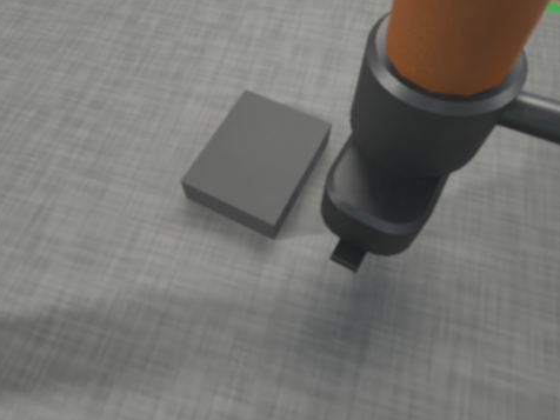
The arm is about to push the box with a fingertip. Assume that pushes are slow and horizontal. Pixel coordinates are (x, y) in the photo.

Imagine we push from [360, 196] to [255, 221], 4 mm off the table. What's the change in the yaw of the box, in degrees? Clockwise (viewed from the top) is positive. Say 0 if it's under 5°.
25
